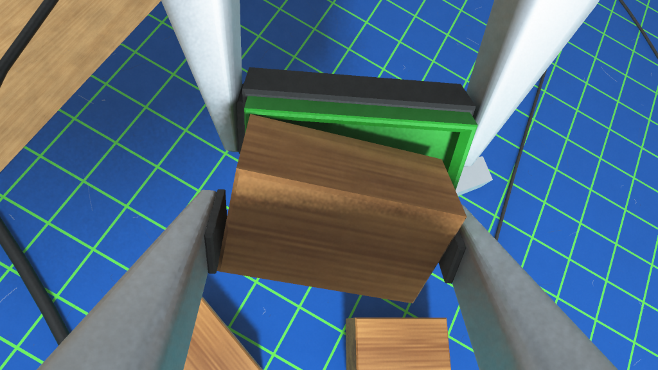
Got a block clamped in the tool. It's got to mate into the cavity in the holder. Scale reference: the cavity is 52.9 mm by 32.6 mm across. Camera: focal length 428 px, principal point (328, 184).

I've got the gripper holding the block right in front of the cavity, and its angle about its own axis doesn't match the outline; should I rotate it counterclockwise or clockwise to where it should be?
Rotate it 11° counterclockwise.

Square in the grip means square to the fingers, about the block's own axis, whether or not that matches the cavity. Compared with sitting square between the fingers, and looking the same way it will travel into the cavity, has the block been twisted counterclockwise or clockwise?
clockwise

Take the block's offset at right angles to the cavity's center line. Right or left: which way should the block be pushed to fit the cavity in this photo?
It should be pushed to the right.

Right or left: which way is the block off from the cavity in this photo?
It's off to the left.

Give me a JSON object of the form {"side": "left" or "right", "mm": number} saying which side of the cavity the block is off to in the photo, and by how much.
{"side": "left", "mm": 5.8}
